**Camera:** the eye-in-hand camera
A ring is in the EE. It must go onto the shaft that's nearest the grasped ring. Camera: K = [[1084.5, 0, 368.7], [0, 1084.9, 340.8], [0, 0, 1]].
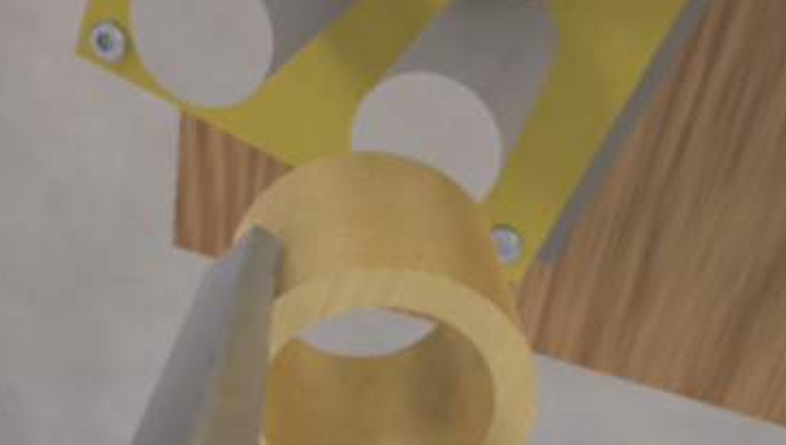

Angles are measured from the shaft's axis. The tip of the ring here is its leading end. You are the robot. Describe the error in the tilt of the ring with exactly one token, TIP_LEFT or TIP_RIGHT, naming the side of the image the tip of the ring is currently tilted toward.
TIP_LEFT
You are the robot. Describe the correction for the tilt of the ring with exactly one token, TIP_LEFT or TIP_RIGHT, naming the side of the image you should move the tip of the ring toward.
TIP_RIGHT
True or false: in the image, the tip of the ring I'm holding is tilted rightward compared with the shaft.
False
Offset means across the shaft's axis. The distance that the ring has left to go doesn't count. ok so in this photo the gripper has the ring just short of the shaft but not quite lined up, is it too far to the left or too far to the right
too far to the right
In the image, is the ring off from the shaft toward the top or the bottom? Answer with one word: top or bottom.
bottom
